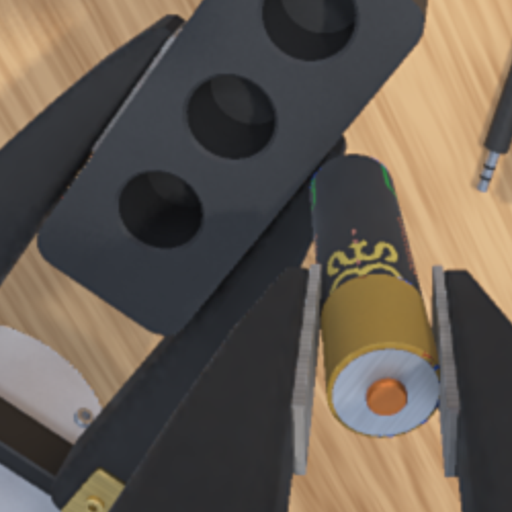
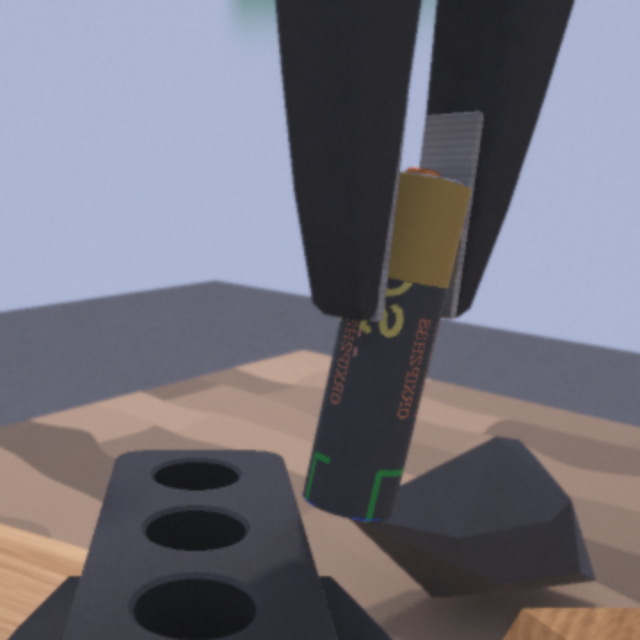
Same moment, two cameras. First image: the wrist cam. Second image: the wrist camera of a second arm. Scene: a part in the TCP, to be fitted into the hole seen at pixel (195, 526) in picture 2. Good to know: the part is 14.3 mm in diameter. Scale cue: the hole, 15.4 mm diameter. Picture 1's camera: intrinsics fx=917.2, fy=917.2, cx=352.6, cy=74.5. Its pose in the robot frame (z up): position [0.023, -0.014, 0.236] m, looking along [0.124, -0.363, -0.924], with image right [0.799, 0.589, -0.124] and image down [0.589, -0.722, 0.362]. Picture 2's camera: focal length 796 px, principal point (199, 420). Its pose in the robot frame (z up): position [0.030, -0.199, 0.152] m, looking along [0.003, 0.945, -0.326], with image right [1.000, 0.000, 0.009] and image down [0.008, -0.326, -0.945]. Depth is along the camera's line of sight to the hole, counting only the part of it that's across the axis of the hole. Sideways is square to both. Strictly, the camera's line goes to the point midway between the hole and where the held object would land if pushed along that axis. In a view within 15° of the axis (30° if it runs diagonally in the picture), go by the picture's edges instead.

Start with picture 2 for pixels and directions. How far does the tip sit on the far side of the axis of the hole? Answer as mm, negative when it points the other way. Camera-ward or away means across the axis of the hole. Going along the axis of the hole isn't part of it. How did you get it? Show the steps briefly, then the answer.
Picture 2: tip at (346, 506), hole at (195, 526)
Picture 1: tip at (352, 190), hole at (229, 119)
Let g be the gap along the axis, d the offset away from picture 2's camera, and s the offset to the right in picture 2
s ≈ 23.2 mm
In picture 2 it looks 3.1 mm out along the axis: 0.91 g + 0.41 d - 0.04 s = 3.1
In picture 1 it looks -0.6 mm out along the axis: 0.44 g - 0.88 d + 0.16 s = -0.6
Solving: g = 1.8 mm, d = 5.8 mm
=> 5.8
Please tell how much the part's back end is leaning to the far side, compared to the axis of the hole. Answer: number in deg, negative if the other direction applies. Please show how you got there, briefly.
If it were straight, the part would be seen about 67° from end-on
It's seen about 74° from end-on
Its back end leans 74 - 67 = 7° to the far side, so its tip points to the near side
=> 7
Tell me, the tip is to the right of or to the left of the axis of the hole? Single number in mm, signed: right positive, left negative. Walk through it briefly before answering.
Tip at (346, 506), hole at (195, 526)
Gap along the axis ≈ 1.8 mm
Pushed straight in, it lands at (346, 517)
Its miss has a component of 149.9 px right
Scale that way ≈ 6.46 px/mm
Offset = 149.9 / 6.46 = 23.2 mm
=> 23.2
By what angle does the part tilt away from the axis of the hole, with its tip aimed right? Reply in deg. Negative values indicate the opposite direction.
-10
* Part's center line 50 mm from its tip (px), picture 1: (386, 393)
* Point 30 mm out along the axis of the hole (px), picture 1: (179, 200)
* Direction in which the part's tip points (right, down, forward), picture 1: [-0.08, -0.37, 0.93]
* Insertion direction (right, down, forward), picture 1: [0.11, -0.33, 0.94]
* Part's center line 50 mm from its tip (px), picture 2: (421, 179)
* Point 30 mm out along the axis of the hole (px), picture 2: (195, 333)
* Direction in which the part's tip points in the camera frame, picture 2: [-0.18, 0.96, 0.21]
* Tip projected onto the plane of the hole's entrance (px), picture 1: (353, 185)
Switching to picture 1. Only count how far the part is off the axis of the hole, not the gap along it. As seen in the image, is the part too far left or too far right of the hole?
Too far right
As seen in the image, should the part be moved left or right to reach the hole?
Left
